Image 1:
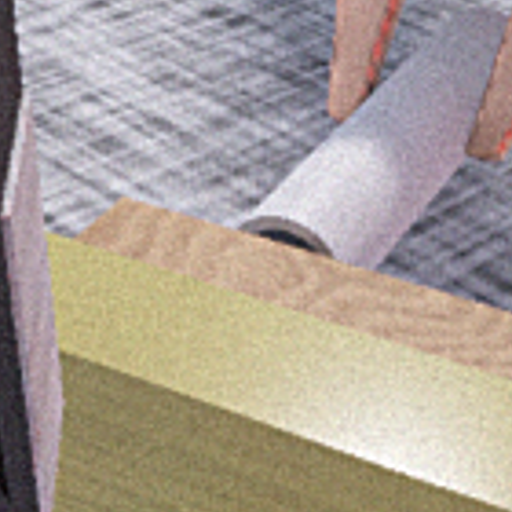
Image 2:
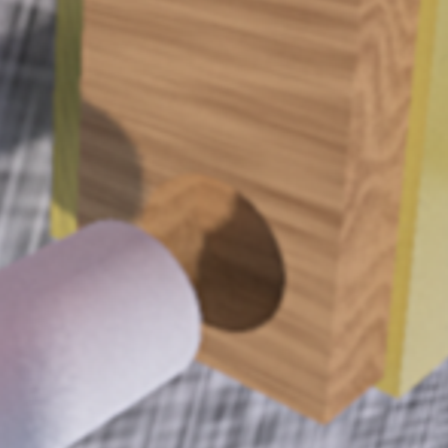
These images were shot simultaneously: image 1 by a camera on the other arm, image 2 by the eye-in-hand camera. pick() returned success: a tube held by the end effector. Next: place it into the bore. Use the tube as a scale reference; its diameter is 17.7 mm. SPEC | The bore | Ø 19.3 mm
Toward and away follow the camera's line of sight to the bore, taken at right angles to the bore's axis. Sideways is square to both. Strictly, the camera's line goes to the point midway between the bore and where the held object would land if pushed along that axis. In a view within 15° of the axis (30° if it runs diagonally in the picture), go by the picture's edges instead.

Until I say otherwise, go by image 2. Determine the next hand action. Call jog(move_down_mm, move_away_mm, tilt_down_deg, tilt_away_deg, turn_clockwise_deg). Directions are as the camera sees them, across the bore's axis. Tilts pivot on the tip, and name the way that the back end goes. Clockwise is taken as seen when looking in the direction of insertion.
jog(0.0, 0.0, 0, 0, 0)
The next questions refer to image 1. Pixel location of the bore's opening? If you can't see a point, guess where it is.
[229, 335]
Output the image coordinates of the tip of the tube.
[283, 275]
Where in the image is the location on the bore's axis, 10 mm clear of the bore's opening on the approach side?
[265, 296]
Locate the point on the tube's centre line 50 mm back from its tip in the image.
[420, 125]
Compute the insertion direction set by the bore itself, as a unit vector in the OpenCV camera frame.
[-0.47, 0.58, -0.67]
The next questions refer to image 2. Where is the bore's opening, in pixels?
[210, 253]
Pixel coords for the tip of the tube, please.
[130, 298]
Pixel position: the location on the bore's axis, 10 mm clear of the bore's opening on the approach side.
[160, 281]
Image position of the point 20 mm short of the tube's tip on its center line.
[7, 367]
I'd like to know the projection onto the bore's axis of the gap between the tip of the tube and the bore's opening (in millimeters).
15.6 mm
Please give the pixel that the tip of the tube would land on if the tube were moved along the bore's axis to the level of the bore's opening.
[210, 253]
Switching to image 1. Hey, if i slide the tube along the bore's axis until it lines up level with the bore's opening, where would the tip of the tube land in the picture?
[229, 335]
